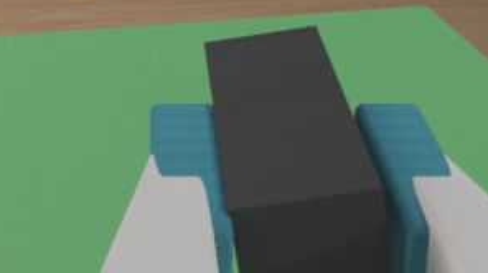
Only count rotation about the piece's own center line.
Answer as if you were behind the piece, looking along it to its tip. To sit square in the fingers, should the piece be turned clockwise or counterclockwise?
clockwise
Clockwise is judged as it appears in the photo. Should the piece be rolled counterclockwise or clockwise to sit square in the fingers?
clockwise
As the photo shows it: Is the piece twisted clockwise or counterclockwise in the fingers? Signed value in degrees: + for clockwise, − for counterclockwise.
-10
